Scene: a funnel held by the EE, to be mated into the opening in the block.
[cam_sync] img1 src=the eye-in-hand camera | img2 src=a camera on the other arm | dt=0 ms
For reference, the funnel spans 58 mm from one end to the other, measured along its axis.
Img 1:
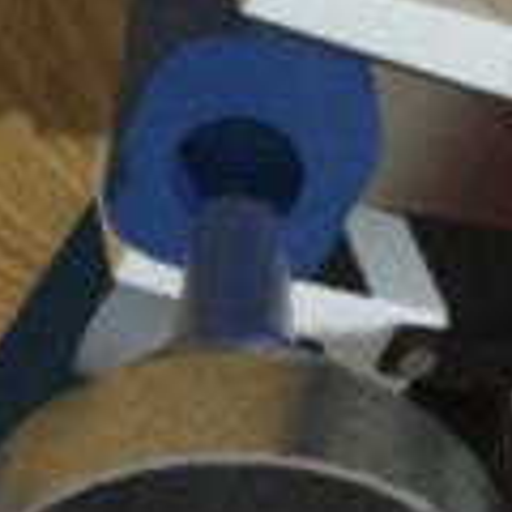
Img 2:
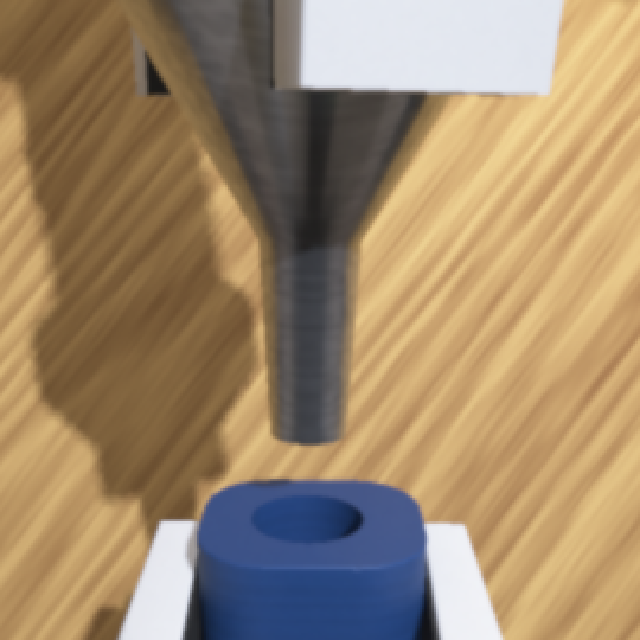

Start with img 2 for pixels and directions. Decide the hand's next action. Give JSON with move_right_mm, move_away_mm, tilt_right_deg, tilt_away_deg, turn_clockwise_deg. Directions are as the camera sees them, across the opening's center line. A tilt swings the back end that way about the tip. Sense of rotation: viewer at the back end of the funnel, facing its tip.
{"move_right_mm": 0.0, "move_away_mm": 0.0, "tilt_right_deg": 0, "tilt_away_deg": 0, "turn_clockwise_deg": 0}

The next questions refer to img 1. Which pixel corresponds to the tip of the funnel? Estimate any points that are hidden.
[236, 235]

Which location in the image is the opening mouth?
[236, 176]

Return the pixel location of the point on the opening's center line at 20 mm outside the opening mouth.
[235, 282]

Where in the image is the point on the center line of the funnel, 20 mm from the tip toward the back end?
[235, 355]

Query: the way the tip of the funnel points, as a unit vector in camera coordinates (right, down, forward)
[0.00, -0.57, 0.82]

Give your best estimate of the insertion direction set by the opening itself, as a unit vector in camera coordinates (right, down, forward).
[0.00, -0.57, 0.82]

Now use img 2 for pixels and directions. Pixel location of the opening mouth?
[307, 517]

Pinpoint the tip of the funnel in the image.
[308, 432]

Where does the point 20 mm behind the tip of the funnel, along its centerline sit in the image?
[310, 265]

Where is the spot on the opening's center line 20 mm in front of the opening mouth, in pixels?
[309, 365]

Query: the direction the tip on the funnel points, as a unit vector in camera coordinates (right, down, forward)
[-0.02, 0.92, 0.39]

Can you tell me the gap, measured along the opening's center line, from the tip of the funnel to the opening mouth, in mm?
11.6 mm

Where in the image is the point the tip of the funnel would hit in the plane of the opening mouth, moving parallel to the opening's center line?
[307, 517]

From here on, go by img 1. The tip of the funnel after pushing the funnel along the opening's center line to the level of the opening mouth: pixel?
[236, 176]
